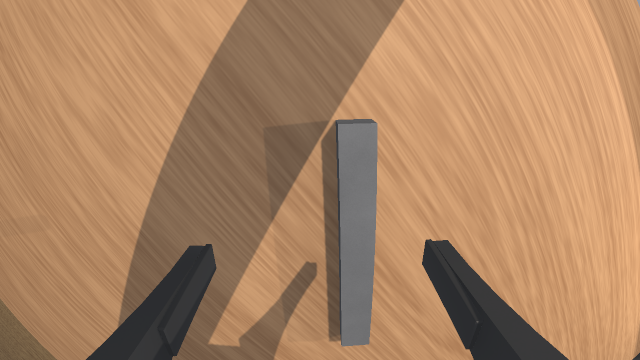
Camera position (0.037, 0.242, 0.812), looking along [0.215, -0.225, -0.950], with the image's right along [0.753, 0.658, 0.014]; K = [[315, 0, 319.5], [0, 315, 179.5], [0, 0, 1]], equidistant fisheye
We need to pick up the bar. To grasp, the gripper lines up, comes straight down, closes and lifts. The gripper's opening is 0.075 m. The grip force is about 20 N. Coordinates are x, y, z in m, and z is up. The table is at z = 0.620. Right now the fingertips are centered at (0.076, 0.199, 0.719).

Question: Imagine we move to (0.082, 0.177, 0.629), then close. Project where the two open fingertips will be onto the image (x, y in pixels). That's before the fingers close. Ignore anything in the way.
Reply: (243, 208) and (360, 206)

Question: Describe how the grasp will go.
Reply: A finger hits the bar on the way in.

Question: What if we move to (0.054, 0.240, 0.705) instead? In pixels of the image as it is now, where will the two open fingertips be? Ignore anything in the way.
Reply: (241, 121) and (451, 119)
